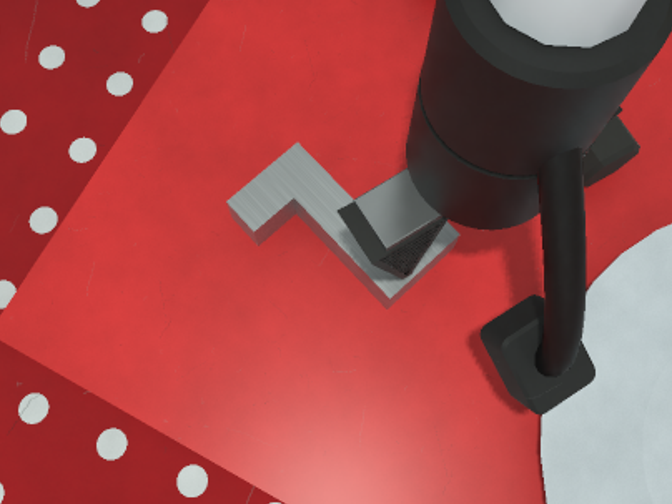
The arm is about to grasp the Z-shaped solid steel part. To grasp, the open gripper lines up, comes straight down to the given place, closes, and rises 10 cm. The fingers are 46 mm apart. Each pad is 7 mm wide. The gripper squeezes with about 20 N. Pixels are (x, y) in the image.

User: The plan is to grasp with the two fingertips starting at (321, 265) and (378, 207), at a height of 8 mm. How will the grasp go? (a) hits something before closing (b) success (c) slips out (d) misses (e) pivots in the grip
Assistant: b
